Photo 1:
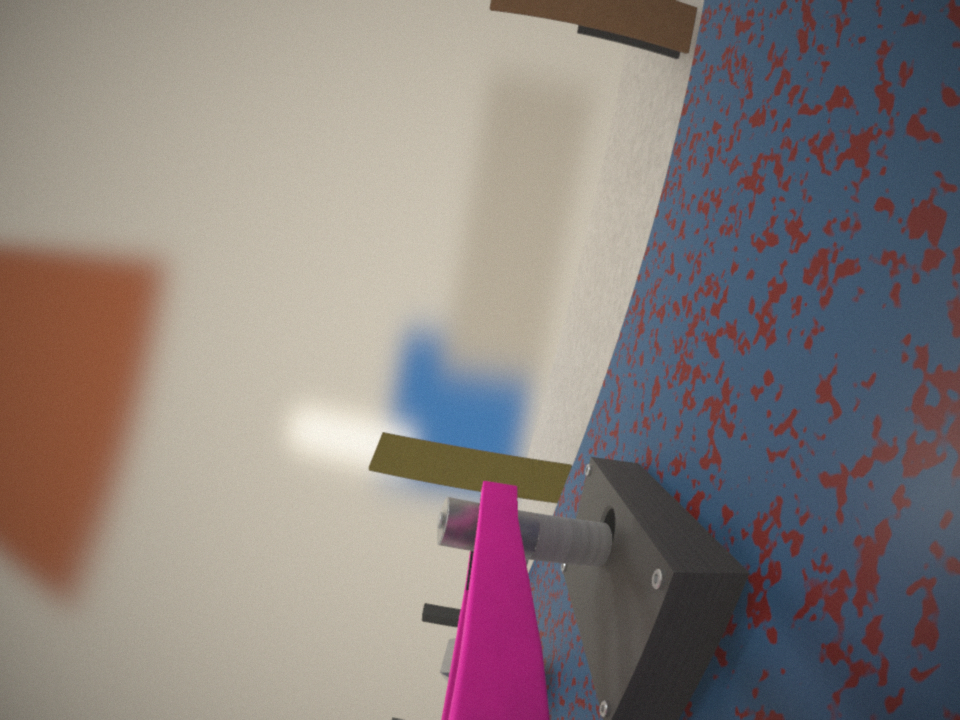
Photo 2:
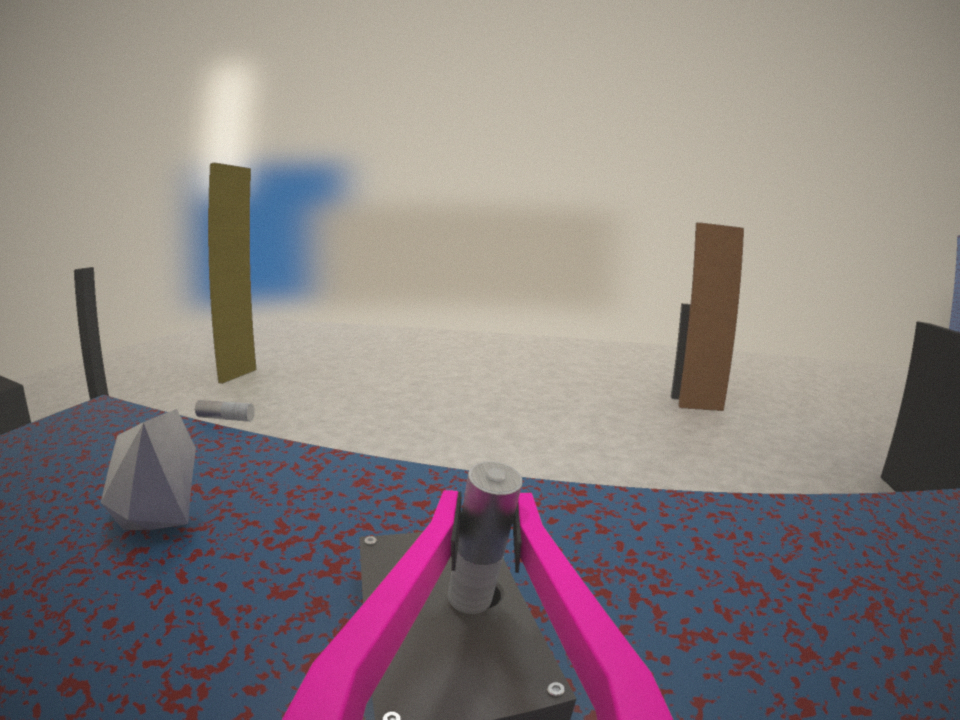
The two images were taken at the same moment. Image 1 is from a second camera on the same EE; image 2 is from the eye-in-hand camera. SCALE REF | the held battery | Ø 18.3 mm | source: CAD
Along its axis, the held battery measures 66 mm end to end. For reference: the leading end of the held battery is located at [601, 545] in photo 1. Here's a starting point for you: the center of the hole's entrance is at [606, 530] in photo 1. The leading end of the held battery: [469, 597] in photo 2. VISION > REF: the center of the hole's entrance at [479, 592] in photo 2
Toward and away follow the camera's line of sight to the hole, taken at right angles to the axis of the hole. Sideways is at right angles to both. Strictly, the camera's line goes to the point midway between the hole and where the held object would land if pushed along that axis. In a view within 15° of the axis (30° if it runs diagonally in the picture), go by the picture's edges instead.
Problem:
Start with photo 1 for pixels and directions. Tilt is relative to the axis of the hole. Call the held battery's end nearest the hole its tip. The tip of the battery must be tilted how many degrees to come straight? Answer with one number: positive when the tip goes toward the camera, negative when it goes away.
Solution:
+10.7°
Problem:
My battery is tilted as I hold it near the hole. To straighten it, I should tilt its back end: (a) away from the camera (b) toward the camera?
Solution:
a
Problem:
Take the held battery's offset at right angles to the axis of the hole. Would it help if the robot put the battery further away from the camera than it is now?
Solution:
Yes
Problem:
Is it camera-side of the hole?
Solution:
Yes.
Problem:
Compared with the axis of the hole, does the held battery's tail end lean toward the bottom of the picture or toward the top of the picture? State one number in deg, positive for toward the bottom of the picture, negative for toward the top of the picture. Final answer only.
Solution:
-0.9
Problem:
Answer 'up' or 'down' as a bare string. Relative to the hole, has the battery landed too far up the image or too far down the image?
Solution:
down
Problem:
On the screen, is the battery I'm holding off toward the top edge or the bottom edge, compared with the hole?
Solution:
bottom
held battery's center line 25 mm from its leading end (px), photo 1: [544, 537]
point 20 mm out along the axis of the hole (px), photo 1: [558, 525]
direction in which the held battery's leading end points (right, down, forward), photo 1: [0.95, 0.25, 0.17]
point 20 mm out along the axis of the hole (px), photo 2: [479, 557]
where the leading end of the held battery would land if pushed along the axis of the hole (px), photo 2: [469, 600]
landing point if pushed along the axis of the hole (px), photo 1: [605, 545]
